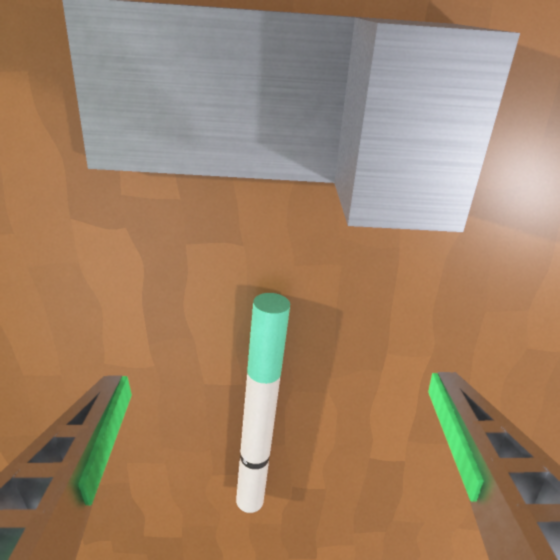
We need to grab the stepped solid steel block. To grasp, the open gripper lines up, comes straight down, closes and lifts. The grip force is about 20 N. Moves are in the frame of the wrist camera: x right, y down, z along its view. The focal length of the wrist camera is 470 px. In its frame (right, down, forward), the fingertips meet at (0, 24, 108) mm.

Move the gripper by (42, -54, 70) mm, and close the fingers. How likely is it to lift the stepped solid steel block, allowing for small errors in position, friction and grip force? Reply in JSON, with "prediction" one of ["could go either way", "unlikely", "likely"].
{"prediction": "unlikely"}

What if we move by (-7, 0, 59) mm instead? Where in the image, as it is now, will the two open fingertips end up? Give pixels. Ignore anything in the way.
(163, 348) and (357, 346)

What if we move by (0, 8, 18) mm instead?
(151, 401) and (408, 398)

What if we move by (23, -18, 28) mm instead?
(239, 299) and (478, 297)
